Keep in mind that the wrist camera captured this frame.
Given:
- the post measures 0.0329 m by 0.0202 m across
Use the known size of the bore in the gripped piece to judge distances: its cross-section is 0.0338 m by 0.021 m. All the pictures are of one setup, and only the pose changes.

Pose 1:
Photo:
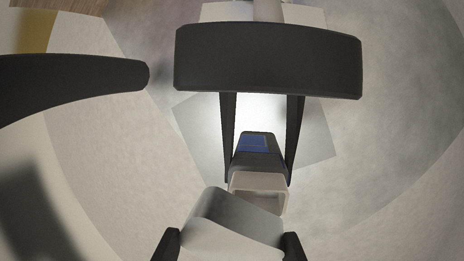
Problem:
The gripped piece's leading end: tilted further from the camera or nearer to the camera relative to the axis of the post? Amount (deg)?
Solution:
5.3° nearer

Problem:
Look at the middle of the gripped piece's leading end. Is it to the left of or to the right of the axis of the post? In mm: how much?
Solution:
10.0 mm left

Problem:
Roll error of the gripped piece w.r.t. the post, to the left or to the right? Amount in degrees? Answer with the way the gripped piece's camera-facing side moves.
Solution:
27.7° right

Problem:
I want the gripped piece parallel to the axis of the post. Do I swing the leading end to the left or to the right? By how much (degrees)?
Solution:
2.3° left

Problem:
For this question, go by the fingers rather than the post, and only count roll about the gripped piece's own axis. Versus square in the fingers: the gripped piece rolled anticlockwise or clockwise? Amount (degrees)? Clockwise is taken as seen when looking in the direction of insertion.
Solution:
27.0° clockwise

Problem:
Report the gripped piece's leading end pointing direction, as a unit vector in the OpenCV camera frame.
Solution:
[0.17, -0.32, 0.93]

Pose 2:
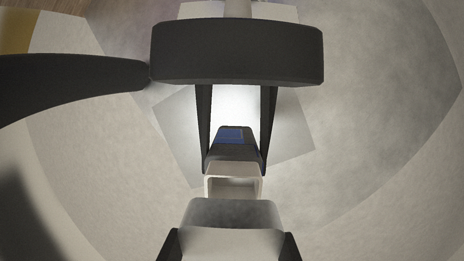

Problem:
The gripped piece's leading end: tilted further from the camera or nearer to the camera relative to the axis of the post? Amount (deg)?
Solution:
0.0°

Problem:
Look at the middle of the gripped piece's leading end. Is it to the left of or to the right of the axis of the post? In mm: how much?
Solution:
0.0 mm

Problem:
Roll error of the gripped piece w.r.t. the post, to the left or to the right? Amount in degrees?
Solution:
0.0°

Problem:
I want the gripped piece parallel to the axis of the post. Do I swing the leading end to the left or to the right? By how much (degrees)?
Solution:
0.0°

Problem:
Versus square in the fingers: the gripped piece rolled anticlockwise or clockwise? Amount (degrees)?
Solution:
0.0°

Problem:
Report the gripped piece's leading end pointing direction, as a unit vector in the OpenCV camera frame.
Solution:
[0.02, -0.24, 0.97]
